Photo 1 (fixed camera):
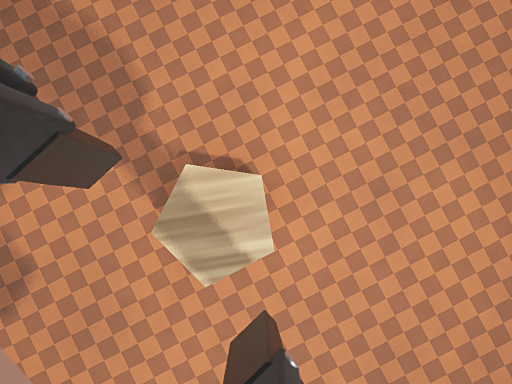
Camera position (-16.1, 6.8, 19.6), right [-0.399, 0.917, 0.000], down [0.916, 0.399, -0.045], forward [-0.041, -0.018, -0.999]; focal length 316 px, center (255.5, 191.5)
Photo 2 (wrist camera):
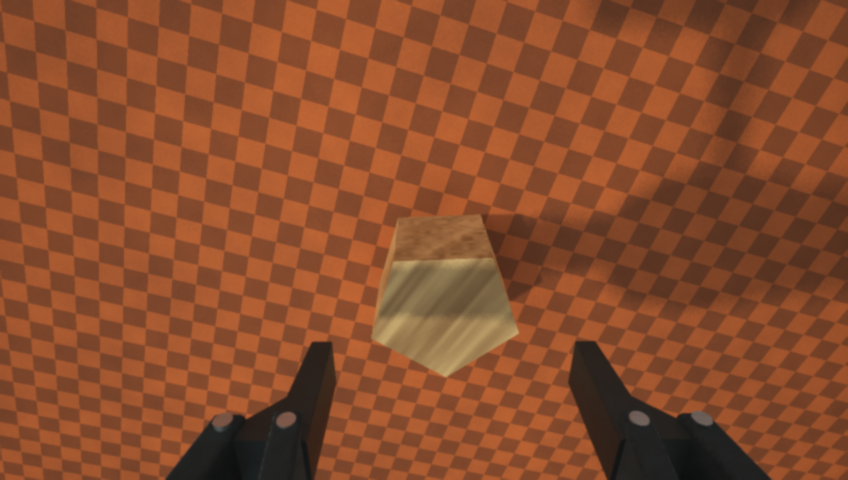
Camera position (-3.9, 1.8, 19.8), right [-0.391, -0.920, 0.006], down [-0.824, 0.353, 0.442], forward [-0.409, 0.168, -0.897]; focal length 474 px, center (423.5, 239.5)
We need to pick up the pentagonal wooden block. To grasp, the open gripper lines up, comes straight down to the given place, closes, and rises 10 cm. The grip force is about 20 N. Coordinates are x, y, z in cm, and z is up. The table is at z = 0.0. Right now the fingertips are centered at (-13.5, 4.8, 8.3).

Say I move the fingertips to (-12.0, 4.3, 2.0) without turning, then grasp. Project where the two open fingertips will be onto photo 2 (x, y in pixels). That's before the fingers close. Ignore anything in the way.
(353, 231) and (531, 231)

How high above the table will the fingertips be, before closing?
2.0 cm

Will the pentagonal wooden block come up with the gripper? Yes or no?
Yes

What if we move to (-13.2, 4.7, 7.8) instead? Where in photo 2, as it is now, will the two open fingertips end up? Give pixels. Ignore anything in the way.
(336, 346) and (569, 345)
